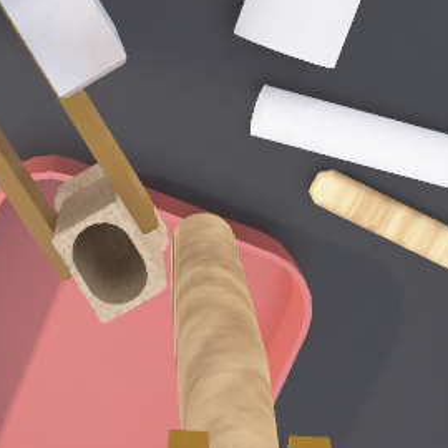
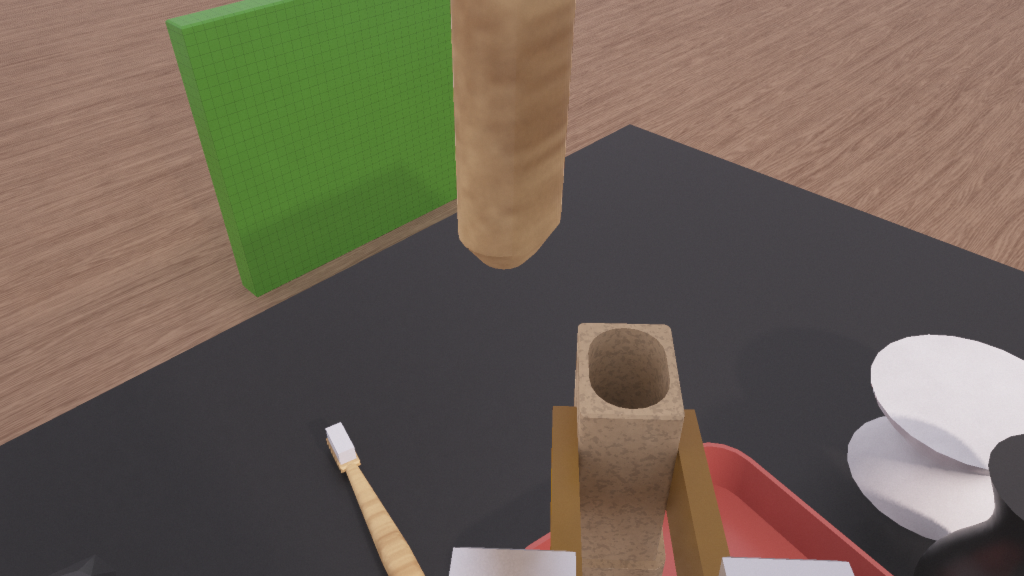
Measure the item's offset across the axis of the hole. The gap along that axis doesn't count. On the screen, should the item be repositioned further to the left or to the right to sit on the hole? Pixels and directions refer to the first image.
It should be repositioned further to the left.

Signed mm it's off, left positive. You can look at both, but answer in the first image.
-15.2 mm

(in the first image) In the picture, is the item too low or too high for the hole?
It's too high in the picture.

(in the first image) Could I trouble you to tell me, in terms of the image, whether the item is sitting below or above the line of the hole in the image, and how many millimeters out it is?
Above, 7.1 mm

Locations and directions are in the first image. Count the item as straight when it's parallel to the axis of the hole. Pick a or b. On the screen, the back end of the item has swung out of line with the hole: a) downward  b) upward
a

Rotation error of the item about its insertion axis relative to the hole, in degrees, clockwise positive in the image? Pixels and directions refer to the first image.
+33

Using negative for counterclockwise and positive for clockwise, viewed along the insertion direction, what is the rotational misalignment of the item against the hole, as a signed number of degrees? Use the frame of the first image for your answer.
+33°

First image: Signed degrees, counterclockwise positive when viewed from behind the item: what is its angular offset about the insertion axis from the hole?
-33
